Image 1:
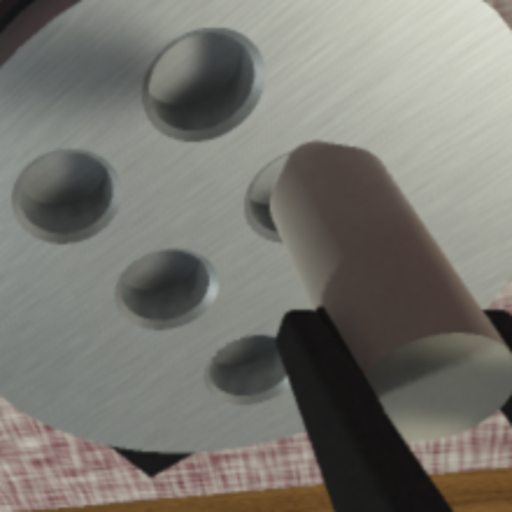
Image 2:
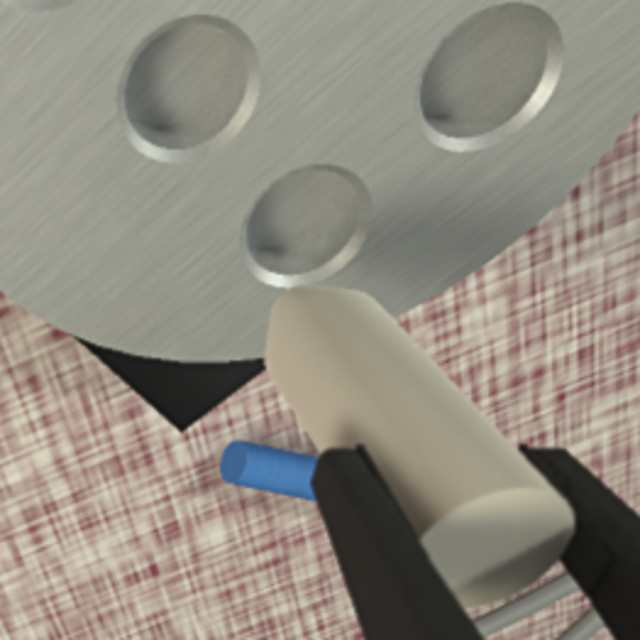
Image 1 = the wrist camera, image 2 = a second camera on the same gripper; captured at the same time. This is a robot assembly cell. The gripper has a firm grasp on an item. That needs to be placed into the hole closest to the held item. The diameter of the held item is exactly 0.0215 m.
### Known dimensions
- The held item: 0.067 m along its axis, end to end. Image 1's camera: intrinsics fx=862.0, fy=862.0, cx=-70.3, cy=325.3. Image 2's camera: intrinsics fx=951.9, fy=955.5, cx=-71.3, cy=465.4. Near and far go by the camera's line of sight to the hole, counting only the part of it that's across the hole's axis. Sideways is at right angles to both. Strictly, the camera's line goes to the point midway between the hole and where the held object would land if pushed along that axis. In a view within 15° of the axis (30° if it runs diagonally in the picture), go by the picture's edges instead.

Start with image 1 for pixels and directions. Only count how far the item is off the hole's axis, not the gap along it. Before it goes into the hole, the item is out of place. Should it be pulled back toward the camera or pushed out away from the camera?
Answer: Pulled back
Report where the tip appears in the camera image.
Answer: (310, 163)
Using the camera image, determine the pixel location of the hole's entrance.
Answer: (203, 87)
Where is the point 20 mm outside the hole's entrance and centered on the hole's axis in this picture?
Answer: (222, 125)
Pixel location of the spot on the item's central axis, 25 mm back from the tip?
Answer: (347, 231)
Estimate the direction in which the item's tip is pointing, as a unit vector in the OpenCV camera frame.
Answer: [0.07, -0.63, 0.77]
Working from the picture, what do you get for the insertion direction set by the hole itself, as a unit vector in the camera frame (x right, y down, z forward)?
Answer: [0.04, -0.63, 0.78]
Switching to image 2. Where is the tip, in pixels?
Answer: (297, 309)
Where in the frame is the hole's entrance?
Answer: (305, 228)
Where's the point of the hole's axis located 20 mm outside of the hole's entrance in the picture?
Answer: (340, 270)
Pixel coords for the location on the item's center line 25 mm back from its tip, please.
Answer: (354, 381)
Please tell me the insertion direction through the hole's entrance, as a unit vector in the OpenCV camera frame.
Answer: [-0.04, -0.62, 0.79]
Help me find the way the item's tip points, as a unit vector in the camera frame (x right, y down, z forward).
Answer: [-0.07, -0.61, 0.79]
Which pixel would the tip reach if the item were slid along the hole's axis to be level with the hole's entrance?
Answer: (240, 227)
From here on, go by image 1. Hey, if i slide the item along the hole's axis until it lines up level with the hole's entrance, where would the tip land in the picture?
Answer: (263, 89)
